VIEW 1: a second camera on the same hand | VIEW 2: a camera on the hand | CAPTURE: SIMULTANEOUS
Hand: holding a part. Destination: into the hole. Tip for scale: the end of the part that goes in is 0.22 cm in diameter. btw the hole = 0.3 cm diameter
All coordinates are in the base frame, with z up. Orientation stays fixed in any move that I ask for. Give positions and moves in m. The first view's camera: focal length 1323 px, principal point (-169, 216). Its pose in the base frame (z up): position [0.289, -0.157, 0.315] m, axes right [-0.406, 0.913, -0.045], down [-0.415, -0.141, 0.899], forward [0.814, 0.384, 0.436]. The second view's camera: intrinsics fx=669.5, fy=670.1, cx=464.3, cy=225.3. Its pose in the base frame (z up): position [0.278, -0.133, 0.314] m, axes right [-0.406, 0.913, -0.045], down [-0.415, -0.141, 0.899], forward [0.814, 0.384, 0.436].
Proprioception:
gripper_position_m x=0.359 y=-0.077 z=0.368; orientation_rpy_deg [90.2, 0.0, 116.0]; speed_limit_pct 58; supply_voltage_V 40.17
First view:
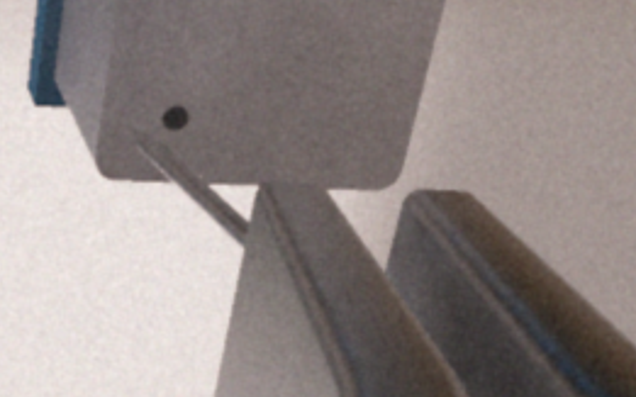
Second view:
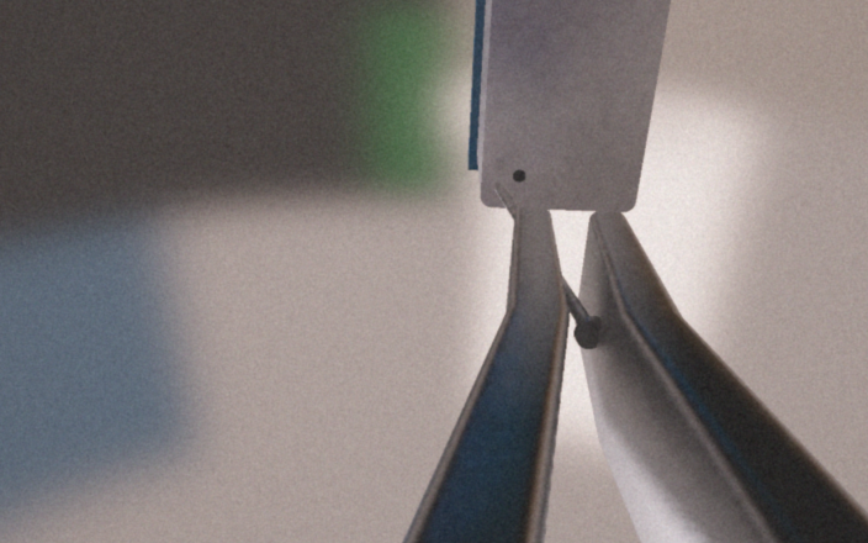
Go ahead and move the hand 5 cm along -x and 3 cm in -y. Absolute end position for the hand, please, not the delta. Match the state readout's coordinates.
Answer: x=0.309 y=-0.107 z=0.368
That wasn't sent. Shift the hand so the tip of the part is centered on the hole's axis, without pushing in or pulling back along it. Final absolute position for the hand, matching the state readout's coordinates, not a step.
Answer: x=0.357 y=-0.072 z=0.368
